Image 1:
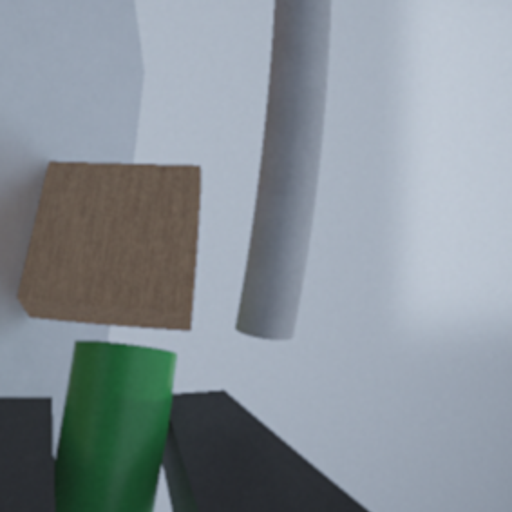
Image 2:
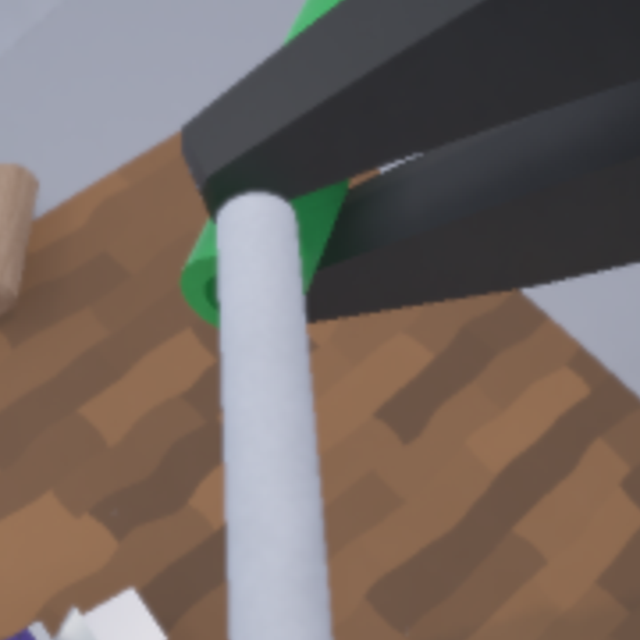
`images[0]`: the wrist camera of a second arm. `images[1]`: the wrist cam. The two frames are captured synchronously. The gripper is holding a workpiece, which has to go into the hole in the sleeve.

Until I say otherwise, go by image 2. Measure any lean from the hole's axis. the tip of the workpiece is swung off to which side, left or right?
left

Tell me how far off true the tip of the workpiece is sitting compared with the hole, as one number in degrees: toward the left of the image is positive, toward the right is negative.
20°

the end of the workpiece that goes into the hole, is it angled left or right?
left

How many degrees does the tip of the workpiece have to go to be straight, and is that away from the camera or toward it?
8°, toward the camera

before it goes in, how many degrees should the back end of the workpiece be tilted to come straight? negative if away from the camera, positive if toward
-8°

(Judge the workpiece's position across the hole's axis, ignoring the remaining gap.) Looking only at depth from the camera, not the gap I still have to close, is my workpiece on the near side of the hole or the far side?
It's on the near side.

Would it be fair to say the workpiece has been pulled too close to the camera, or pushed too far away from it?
pulled

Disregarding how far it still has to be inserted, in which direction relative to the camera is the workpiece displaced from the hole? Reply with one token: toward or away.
toward
